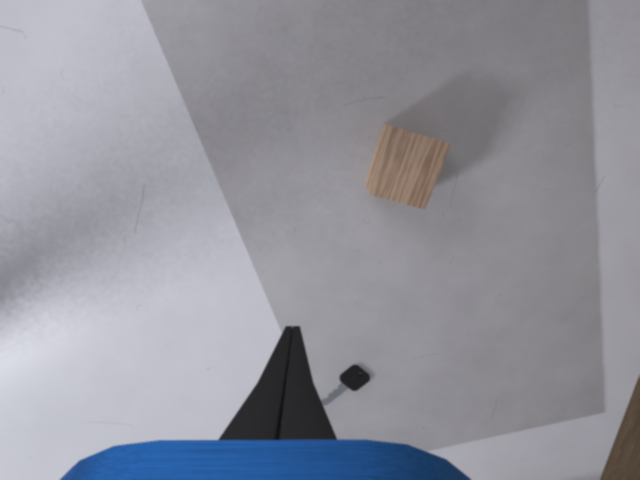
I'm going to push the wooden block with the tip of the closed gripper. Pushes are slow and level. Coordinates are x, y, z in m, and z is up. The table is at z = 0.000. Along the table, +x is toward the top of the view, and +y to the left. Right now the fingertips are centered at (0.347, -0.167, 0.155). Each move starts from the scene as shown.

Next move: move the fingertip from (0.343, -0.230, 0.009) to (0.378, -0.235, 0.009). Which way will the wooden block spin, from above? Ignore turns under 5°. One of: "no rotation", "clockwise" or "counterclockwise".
counterclockwise

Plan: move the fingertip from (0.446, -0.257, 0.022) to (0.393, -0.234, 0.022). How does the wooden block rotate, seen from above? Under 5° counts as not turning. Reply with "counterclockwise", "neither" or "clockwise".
neither

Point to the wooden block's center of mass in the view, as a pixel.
(403, 165)
